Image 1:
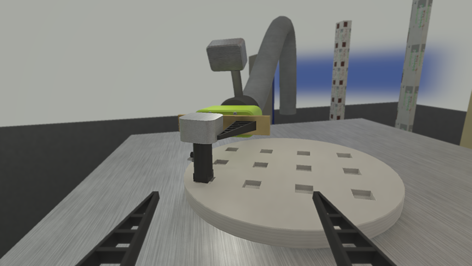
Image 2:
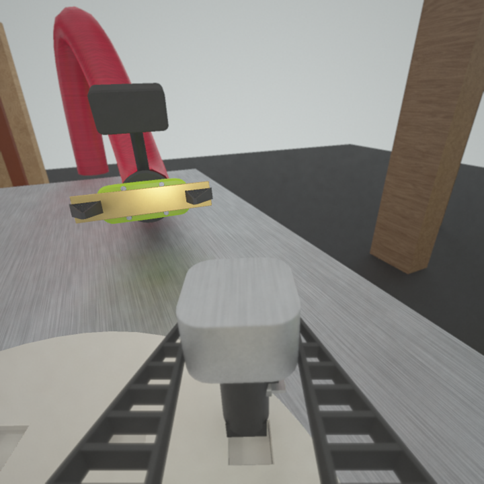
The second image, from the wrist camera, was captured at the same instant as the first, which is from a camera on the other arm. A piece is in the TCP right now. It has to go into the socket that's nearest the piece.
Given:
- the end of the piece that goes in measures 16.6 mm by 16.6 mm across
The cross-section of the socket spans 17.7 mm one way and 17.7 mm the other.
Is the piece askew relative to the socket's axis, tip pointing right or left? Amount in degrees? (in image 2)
Right, 3°
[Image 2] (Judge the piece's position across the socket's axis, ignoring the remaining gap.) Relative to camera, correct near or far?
Near
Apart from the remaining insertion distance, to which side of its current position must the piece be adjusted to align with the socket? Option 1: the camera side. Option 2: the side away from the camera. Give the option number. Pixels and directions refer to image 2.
1
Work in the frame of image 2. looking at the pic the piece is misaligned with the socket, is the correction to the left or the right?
to the right
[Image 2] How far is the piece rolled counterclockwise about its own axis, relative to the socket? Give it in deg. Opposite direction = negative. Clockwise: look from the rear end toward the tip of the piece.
-1
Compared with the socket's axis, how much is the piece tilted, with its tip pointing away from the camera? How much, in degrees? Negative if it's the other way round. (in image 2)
0
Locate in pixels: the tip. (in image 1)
(203, 179)
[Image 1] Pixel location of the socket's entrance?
(205, 179)
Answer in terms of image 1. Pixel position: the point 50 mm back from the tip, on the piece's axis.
(202, 135)
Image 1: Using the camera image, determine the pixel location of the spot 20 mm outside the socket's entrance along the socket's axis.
(204, 163)
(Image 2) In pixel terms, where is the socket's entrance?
(249, 440)
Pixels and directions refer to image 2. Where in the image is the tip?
(246, 418)
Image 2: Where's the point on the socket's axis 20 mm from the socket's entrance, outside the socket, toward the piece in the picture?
(250, 409)
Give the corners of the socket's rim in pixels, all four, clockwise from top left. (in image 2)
(229, 420), (268, 419), (273, 463), (228, 464)
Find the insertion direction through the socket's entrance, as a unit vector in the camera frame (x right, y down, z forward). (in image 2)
[0.00, 0.90, 0.44]
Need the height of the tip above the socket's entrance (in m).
0.0040 m
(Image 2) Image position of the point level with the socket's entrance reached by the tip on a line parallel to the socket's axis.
(246, 424)
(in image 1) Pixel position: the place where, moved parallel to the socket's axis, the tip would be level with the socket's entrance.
(203, 182)
